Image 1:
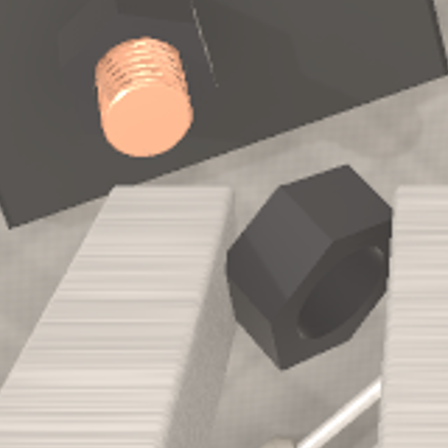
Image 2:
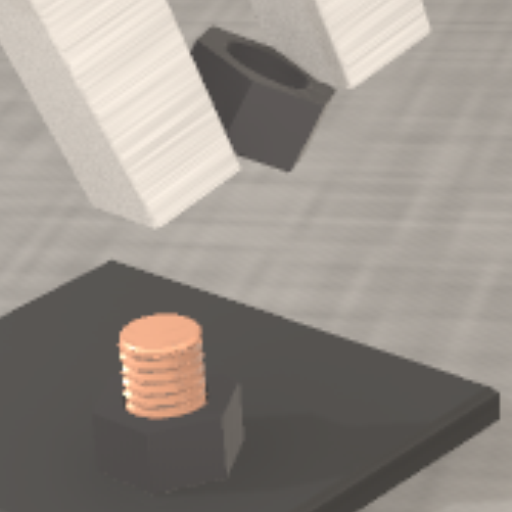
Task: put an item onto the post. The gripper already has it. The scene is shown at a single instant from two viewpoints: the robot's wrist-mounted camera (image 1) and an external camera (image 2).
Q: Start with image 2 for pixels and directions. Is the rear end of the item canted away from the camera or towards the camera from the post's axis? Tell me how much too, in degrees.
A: 4° away

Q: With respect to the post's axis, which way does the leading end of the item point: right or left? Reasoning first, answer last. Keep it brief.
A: Leading end at [234, 132]
10 mm back along its center line: [283, 32]
If it were straight, that would be at [226, 26]
The difference has a component of 56.4 px right
At about 11.3 px/mm, that's 56.4 / 11.3 = 5.0 mm
Its rear end leans asin(5.0 / 10) = 30° that way, so its leading end points left
Answer: Left

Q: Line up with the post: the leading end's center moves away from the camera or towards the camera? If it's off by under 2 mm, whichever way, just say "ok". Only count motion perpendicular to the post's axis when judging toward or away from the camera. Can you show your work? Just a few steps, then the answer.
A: Image 2: leading end at [234, 132], post at [159, 331]
Image 1: leading end at [287, 236], post at [147, 121]
Let g be the gap along the axis, d the offset away from image 2's camera, and s the offset to the right in image 2
s ≈ 8.4 mm
In image 2 it looks 17.2 mm out along the axis: 0.9 g + 0.44 d - 0.01 s = 17.2
In image 1 it looks 11.3 mm out along the axis: 0.57 g - 0.66 d + 0.49 s = 11.3
Solving: g = 17.2 mm, d = 4.0 mm
Answer: Towards

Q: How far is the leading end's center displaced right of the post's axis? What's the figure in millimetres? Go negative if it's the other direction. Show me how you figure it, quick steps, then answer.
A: Leading end at [234, 132], post at [159, 331]
Gap along the axis ≈ 17.3 mm
Pushed straight on, it lands at [246, 304]
Its miss has a component of 89.2 px right
Scale that way ≈ 10.59 px/mm
Offset = 89.2 / 10.59 = 8.4 mm
Answer: 8.4

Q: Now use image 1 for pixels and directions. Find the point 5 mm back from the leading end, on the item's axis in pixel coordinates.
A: [326, 277]

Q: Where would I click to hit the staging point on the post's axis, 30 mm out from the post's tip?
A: [190, 363]

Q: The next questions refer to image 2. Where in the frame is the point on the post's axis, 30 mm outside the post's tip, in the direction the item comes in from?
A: [130, 21]

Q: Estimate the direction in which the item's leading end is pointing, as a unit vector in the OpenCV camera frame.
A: [-0.40, 0.78, 0.48]

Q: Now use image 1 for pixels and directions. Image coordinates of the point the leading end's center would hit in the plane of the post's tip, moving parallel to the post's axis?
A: [252, 114]

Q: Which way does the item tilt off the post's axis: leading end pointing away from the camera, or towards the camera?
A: Towards

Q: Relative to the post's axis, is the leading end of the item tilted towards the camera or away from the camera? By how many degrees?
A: 18° towards
